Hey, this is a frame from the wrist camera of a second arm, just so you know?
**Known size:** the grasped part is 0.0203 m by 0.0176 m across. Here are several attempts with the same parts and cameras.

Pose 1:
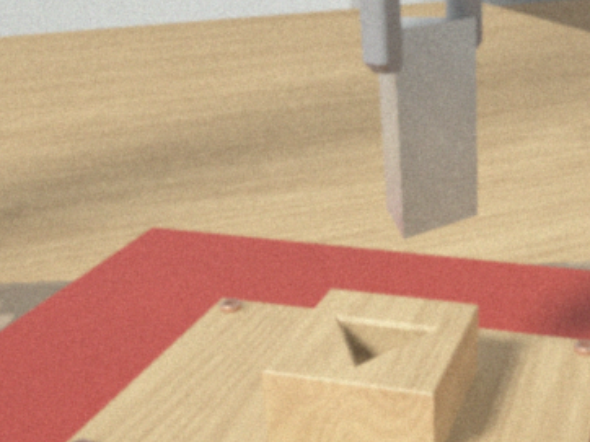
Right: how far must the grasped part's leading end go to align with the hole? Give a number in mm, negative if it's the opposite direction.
-11

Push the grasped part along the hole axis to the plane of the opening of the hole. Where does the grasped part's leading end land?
(424, 333)

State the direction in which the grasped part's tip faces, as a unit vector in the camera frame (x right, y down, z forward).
[0.03, 0.90, 0.44]

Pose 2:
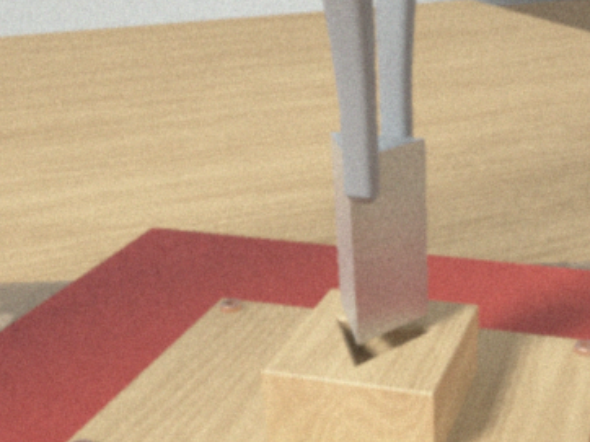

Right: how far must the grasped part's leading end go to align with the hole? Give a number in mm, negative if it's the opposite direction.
0

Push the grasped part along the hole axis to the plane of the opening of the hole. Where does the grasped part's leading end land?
(376, 335)

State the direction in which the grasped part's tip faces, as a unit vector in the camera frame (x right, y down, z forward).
[0.01, 0.88, 0.47]

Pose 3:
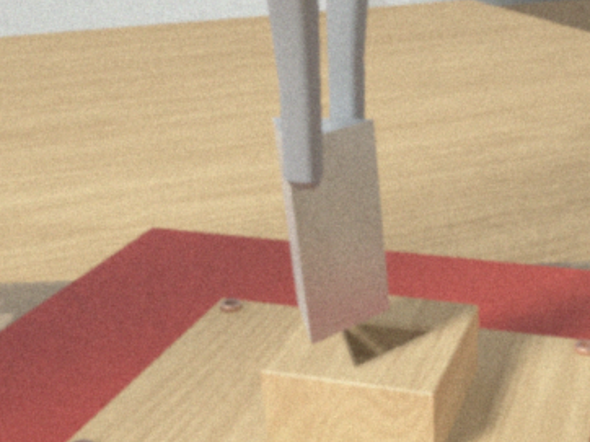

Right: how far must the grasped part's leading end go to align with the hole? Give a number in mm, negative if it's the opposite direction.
9

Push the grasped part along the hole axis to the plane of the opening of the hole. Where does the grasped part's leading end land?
(336, 362)

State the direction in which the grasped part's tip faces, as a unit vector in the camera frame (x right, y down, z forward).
[0.05, 0.89, 0.46]

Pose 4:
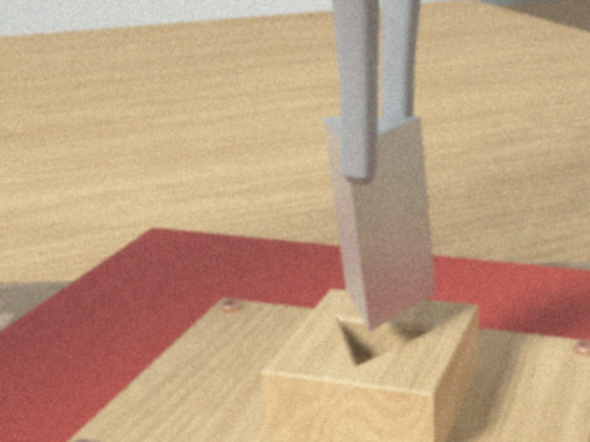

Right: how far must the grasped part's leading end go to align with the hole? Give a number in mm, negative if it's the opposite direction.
-2

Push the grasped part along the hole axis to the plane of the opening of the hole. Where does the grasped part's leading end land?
(385, 336)

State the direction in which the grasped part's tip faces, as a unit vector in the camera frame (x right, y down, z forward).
[0.07, 0.86, 0.50]

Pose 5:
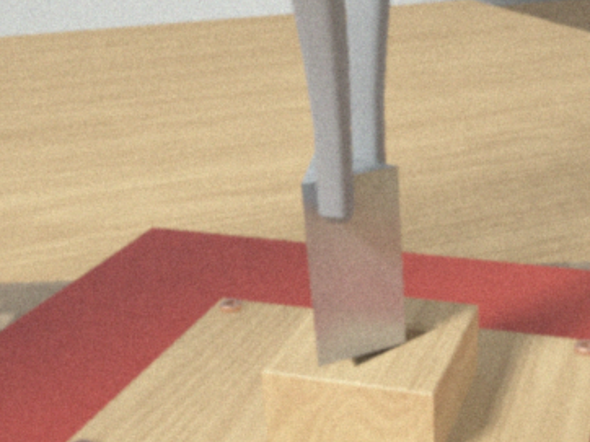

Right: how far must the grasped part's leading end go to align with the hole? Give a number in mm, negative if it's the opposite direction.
6

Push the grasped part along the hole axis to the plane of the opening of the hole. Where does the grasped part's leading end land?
(351, 343)

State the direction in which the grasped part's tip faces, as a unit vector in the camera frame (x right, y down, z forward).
[0.02, 0.88, 0.47]

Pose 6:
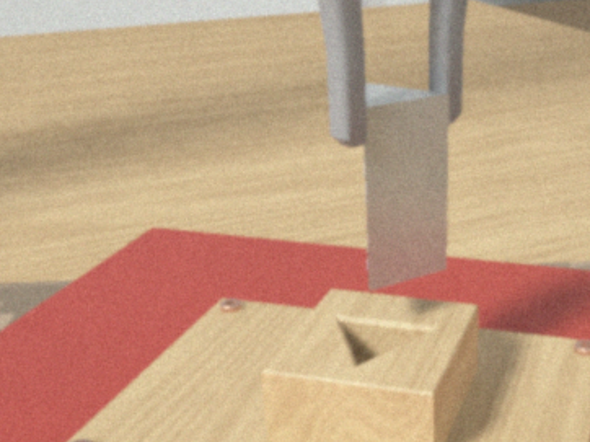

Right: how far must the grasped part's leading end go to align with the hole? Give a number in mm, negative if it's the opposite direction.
-4

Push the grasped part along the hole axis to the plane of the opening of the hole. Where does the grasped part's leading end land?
(395, 314)

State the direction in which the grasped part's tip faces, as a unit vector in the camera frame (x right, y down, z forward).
[-0.01, 0.88, 0.48]

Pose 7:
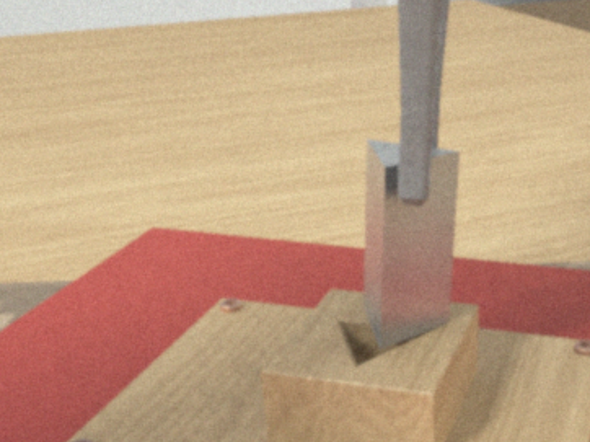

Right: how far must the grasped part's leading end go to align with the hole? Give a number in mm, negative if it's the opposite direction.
-5

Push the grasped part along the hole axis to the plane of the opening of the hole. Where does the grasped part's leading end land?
(397, 329)

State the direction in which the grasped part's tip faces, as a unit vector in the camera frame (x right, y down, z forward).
[-0.05, 0.89, 0.45]

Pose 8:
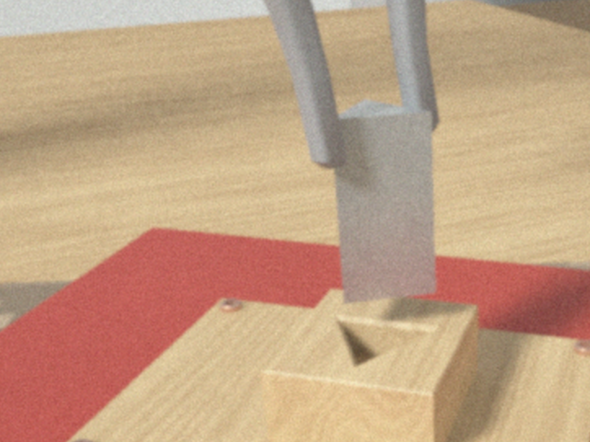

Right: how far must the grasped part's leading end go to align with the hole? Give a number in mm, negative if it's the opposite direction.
-2

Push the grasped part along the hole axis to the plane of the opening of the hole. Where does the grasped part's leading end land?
(386, 321)

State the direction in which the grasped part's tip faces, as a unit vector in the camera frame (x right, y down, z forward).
[0.02, 0.91, 0.42]
